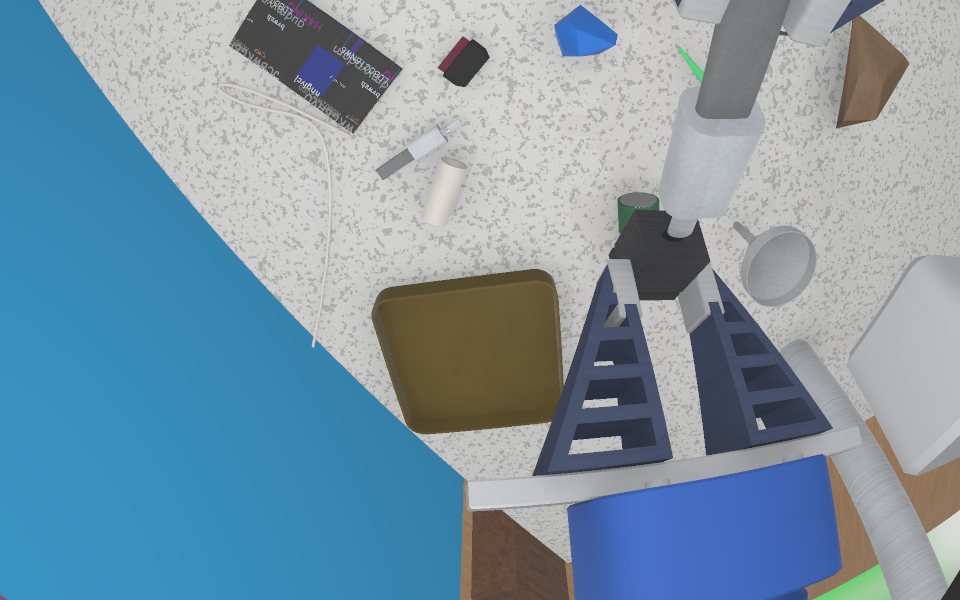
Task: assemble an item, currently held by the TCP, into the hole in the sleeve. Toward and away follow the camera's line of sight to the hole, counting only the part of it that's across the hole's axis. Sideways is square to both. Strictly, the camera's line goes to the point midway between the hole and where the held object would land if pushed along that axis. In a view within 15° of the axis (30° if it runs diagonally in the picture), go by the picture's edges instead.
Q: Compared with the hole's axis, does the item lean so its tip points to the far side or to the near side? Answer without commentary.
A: Far side
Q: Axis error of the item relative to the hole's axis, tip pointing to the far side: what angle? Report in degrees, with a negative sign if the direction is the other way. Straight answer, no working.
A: 11
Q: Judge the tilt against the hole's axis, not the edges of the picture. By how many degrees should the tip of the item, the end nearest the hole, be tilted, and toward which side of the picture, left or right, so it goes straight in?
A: 8° to the left
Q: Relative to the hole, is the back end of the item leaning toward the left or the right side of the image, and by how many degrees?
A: Toward the left side, 8 degrees
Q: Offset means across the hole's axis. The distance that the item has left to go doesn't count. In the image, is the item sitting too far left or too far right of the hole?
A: Right
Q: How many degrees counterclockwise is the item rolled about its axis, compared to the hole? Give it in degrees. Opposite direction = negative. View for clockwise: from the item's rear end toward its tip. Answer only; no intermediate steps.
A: -2
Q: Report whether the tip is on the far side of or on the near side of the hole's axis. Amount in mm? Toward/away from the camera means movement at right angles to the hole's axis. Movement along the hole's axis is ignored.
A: Far side, 0.9 mm
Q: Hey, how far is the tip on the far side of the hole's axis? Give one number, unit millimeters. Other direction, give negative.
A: 0.9
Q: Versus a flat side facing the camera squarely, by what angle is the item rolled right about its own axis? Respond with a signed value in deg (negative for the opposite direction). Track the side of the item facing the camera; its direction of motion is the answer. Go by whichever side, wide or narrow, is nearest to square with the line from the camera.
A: 30
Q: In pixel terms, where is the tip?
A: (679, 231)
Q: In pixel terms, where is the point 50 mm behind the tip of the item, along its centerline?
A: (731, 82)
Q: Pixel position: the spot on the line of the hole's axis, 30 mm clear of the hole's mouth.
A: (729, 156)
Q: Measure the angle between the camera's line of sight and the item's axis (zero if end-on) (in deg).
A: 32°
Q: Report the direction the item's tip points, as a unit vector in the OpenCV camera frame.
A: [0.17, 0.36, 0.92]
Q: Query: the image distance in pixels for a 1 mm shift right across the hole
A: 4.1
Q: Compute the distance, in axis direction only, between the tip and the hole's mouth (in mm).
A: 1.5 mm
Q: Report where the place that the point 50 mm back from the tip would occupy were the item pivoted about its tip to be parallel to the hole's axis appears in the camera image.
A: (786, 80)
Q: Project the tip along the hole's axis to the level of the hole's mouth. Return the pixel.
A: (677, 235)
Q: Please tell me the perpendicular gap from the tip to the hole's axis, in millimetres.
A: 1.2 mm
